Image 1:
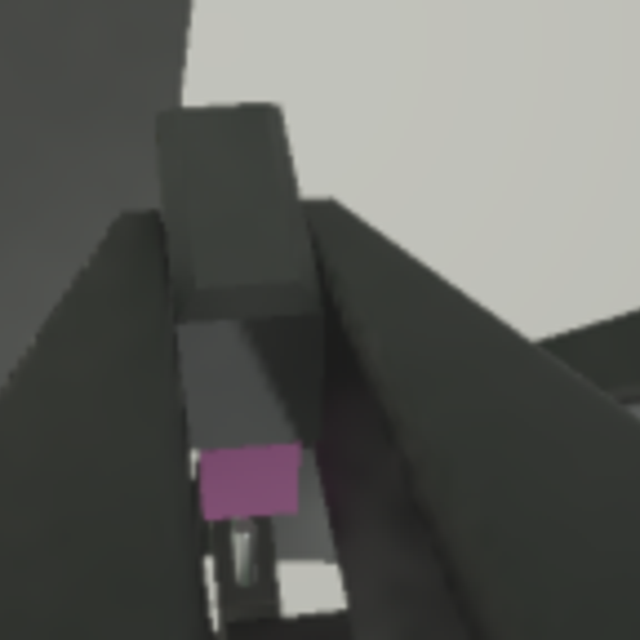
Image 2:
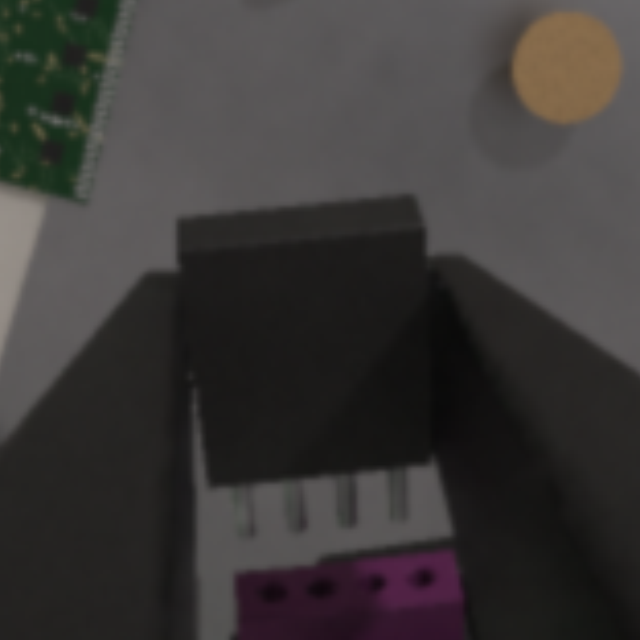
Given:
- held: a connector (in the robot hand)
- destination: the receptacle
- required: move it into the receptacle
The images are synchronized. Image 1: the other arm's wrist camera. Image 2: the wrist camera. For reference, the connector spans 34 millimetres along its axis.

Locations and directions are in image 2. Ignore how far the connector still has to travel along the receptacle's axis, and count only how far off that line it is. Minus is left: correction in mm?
2 mm
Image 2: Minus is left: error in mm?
-2 mm
